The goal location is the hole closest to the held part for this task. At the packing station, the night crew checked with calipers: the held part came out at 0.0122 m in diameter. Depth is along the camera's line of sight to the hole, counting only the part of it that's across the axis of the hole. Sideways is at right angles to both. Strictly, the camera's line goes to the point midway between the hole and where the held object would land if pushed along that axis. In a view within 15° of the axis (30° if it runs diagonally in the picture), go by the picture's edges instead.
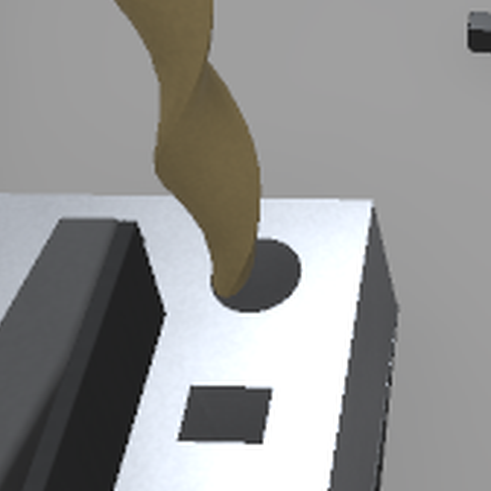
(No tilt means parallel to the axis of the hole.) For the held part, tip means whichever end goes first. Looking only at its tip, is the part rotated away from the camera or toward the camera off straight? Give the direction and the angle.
Toward the camera, 3°

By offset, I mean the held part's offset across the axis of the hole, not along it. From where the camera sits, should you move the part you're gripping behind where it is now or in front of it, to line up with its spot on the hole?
Behind

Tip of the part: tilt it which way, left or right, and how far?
4° to the right

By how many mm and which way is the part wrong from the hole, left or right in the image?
2.1 mm left

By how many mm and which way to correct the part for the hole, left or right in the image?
2.1 mm right

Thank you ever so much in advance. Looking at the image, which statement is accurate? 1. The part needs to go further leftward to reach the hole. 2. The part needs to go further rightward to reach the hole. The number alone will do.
2
